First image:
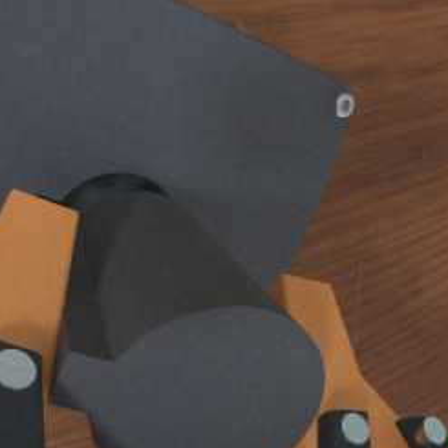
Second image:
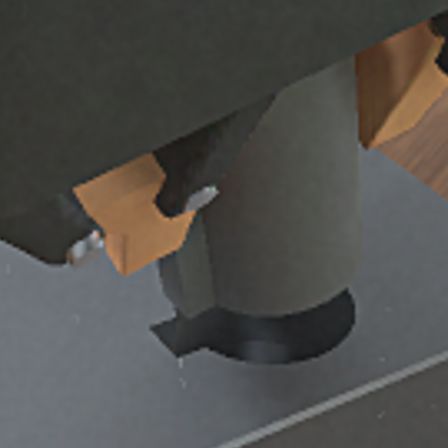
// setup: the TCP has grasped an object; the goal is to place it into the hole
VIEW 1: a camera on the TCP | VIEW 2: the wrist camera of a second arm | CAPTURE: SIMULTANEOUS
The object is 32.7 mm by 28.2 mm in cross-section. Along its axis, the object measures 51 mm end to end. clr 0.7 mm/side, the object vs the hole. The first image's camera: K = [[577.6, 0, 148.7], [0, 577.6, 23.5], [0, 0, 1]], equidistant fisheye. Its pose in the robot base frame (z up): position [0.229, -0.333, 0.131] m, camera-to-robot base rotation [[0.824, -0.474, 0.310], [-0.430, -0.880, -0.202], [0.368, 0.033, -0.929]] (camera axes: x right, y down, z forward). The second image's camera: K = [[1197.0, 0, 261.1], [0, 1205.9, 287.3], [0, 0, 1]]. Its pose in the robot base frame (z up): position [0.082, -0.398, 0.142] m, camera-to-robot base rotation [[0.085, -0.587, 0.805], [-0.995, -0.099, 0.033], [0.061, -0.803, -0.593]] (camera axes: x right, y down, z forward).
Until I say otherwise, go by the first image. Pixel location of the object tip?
x=135, y=259

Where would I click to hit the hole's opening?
x=114, y=239

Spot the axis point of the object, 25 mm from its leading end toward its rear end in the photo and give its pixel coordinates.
x=163, y=315

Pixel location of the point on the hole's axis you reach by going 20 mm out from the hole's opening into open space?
x=149, y=280

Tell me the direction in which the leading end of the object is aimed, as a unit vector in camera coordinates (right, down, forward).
[-0.19, 0.03, 0.98]

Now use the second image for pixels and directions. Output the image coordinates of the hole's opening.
x=265, y=305

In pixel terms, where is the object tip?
x=274, y=253

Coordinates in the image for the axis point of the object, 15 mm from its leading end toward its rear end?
x=266, y=178

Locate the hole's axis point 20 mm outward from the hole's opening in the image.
x=273, y=201

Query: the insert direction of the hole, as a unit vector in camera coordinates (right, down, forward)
[-0.06, 0.80, 0.59]

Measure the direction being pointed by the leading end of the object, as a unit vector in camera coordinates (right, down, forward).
[0.09, 0.73, 0.68]

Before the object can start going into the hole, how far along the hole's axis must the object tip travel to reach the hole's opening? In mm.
10 mm

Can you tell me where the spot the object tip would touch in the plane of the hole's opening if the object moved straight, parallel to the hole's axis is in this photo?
x=270, y=303

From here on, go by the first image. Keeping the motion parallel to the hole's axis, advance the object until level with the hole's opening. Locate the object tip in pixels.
x=118, y=240

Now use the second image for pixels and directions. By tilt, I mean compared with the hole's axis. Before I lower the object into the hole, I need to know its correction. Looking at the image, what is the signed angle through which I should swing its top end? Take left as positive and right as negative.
-8°

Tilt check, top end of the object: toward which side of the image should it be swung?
Right

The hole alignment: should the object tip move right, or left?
left

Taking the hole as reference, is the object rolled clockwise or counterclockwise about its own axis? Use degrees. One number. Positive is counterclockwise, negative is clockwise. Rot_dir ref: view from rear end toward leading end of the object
1

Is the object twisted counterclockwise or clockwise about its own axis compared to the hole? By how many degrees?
1° counterclockwise

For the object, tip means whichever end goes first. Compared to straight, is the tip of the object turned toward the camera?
No

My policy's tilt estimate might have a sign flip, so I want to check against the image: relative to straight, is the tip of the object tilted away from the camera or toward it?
The tip is tilted away from the camera.

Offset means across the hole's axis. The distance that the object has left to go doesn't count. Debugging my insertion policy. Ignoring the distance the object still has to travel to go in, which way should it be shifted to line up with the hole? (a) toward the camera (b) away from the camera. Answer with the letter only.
a

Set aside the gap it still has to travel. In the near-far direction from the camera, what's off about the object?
It's too far from the camera.

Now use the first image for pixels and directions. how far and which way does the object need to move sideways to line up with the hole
1 mm left

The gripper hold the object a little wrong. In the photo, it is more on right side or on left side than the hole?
Right side
